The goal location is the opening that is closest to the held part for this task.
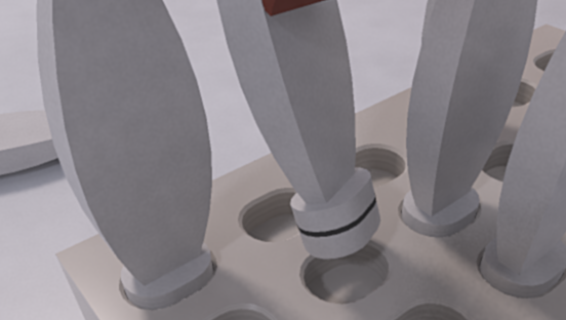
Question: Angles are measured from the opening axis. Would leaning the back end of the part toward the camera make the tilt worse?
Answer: No
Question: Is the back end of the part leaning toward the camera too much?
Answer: No
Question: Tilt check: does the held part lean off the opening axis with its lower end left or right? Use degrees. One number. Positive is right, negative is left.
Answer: 17
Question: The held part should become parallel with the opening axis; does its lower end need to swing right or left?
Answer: Left
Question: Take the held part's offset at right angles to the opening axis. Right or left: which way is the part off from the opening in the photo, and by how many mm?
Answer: Left, 1.3 mm
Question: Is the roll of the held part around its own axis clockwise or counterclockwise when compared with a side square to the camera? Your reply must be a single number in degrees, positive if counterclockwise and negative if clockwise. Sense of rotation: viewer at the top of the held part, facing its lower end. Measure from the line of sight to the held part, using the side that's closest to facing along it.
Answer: -34
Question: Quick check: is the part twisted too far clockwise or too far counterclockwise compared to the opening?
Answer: counterclockwise
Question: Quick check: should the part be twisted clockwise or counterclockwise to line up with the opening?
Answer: clockwise
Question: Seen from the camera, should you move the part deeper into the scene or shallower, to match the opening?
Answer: Shallower
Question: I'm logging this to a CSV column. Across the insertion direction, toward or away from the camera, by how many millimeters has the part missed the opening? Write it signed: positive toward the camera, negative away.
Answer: -4.0
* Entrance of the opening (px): x=346, y=268
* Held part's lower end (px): x=343, y=234
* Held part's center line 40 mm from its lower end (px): x=295, y=57
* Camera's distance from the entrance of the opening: 12.4 cm
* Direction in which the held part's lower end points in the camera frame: [0.27, 0.86, 0.44]
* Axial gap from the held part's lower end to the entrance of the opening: 0.0067 m
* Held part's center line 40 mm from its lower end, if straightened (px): x=355, y=69
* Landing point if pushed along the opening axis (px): x=342, y=255
